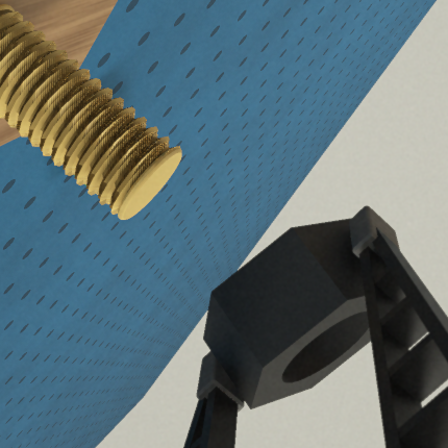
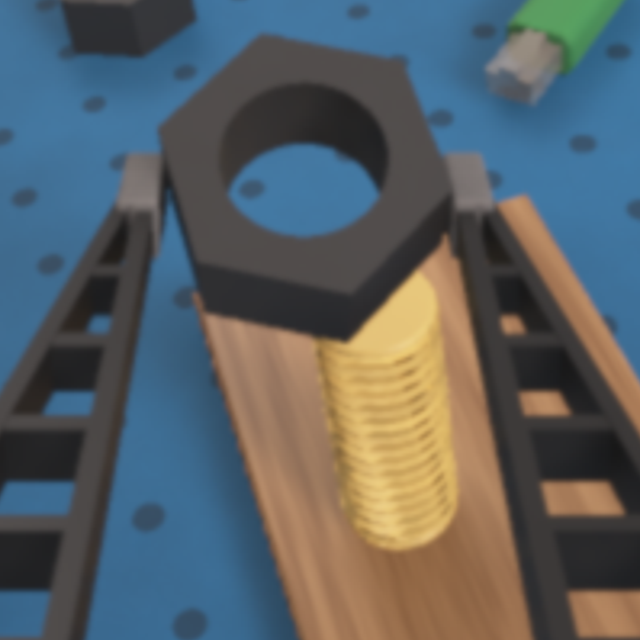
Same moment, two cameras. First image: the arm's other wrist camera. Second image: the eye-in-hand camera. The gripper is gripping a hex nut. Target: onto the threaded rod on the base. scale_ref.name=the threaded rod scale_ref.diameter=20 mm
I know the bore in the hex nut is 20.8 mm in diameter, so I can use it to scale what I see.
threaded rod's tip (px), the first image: [153, 186]
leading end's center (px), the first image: [277, 277]
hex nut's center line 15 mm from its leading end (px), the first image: [322, 339]
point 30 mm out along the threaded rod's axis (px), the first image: [263, 279]
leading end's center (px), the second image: [303, 215]
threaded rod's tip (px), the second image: [372, 303]
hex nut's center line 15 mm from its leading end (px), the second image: [303, 164]
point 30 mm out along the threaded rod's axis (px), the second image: [351, 156]
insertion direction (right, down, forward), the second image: [0.12, 0.79, 0.59]
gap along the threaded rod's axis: 32.5 mm
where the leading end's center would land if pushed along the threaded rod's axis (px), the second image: [331, 376]
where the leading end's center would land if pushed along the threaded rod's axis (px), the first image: [149, 169]

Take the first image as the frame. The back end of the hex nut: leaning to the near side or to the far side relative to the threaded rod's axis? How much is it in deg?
near side, 18.0°

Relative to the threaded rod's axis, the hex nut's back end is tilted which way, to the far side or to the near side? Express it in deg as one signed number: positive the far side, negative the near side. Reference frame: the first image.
-18.0

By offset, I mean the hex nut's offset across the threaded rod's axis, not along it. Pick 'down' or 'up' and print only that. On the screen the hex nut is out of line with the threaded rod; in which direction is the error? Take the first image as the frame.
up

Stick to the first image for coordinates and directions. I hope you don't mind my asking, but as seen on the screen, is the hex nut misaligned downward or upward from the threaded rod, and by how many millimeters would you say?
Upward, 2.0 mm

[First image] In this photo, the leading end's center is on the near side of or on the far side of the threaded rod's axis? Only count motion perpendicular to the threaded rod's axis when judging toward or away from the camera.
near side

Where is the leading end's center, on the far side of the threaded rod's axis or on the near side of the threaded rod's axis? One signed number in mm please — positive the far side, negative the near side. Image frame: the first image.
-14.5

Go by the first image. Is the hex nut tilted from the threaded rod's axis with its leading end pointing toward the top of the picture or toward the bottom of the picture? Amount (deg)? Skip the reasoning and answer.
up, 12.8°

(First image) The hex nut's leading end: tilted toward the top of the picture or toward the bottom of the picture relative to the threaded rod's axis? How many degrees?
up, 12.8°

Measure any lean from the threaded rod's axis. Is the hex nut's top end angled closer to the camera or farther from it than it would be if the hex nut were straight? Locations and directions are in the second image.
It's angled closer to the camera.

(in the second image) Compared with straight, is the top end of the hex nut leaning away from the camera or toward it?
Toward
